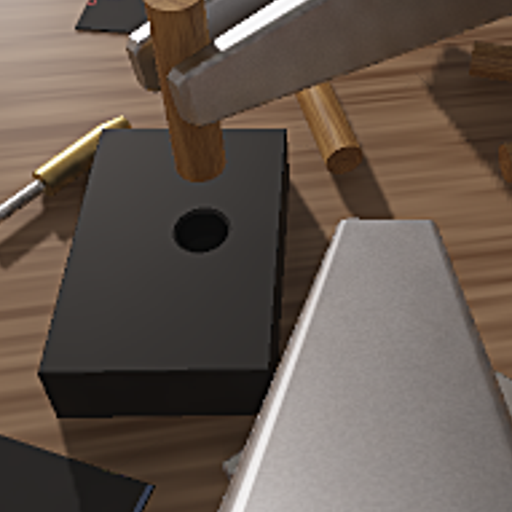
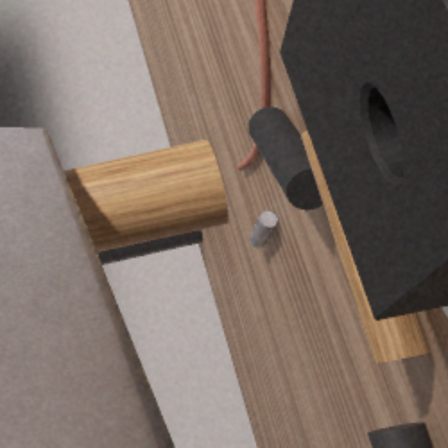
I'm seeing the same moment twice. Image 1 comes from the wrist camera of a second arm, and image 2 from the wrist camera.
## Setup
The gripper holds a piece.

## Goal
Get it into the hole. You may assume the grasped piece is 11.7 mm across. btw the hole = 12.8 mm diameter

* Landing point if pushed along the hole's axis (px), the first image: [210, 225]
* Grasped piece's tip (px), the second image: [216, 181]
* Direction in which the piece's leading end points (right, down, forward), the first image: [-0.05, 0.72, 0.70]
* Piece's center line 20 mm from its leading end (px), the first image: [191, 104]

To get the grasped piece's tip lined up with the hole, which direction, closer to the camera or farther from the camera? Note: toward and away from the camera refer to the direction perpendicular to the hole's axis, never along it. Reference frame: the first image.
Closer
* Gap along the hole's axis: 23.9 mm
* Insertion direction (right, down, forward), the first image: [-0.05, 0.72, 0.70]
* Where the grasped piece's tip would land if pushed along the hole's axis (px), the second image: [388, 143]

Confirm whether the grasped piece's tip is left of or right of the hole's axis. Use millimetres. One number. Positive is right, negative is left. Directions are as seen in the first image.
2.3

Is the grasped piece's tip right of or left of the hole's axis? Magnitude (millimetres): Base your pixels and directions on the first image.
2.3 mm right
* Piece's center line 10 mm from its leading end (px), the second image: [145, 196]

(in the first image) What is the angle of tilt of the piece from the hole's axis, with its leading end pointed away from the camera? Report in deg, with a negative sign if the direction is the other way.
0.0
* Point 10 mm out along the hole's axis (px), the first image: [197, 205]
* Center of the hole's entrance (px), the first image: [202, 230]
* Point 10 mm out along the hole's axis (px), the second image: [309, 148]
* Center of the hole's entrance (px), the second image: [380, 133]
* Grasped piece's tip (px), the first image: [200, 163]
